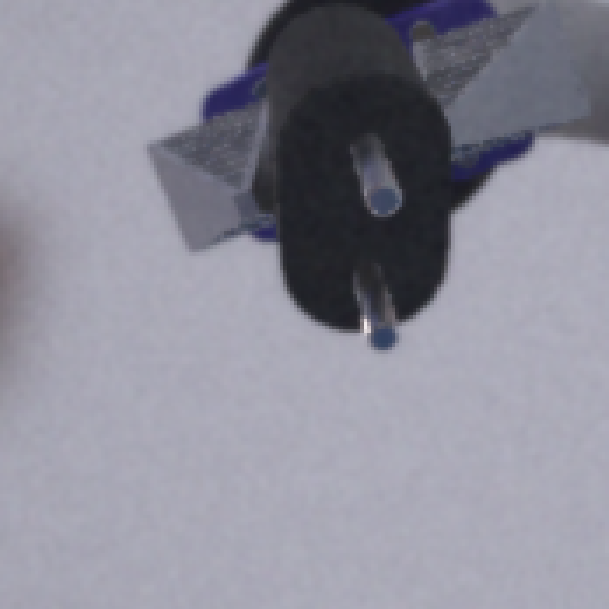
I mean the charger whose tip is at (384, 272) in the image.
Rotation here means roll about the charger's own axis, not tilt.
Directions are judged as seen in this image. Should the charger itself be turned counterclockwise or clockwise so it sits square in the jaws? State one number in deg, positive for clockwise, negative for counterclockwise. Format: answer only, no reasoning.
-20.7
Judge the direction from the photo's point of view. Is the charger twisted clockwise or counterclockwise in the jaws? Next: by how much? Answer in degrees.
Clockwise, 20.7°
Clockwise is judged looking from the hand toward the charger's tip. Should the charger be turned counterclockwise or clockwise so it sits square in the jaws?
Clockwise
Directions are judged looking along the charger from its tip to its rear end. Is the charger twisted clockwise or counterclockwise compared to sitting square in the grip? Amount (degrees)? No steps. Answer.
Clockwise, 20.7°
